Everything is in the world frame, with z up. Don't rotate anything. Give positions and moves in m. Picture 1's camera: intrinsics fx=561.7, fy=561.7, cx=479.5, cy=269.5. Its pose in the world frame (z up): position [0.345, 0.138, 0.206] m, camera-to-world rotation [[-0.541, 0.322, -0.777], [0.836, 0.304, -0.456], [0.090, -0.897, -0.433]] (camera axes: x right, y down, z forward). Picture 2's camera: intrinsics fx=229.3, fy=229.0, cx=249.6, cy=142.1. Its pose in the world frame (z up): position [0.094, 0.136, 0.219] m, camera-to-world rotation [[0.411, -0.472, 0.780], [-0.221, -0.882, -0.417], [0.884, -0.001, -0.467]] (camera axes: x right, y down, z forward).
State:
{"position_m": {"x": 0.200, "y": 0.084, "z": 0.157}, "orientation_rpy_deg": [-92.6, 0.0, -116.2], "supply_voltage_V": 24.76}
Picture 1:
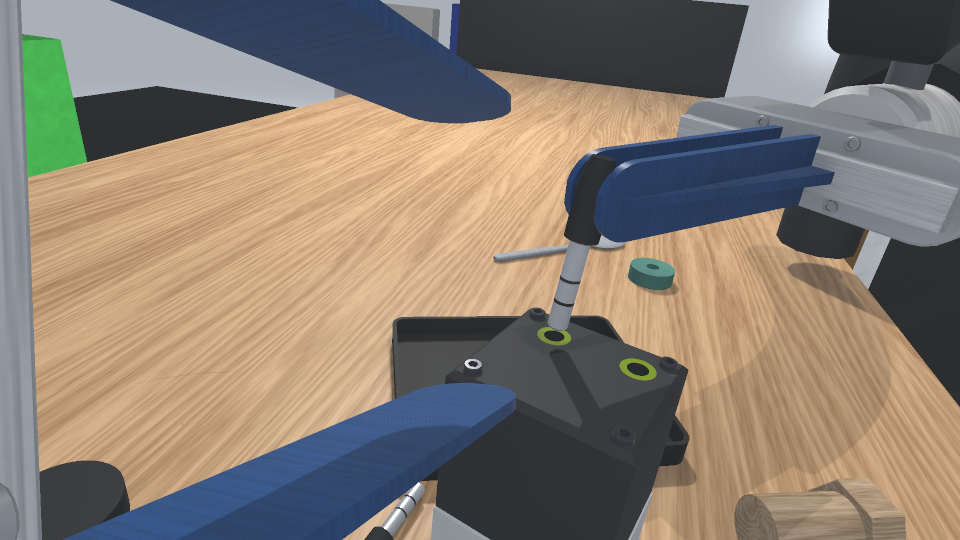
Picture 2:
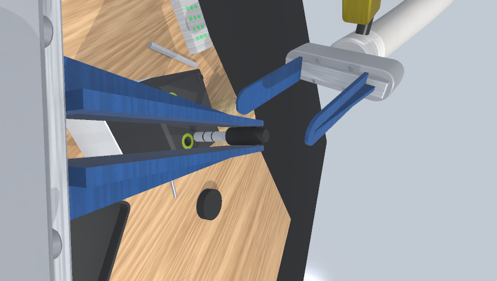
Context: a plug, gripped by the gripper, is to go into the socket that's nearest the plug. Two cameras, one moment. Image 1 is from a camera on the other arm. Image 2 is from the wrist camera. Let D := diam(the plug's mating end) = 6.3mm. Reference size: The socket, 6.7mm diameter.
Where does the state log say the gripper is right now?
{"x": 0.200, "y": 0.084, "z": 0.157}
